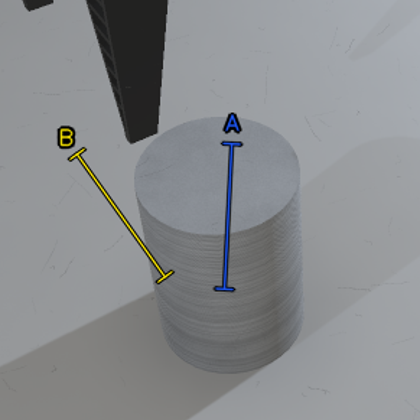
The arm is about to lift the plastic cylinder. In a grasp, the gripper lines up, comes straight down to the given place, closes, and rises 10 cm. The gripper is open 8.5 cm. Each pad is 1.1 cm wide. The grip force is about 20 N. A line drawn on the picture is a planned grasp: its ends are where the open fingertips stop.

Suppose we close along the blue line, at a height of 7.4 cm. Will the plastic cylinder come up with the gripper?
Yes.
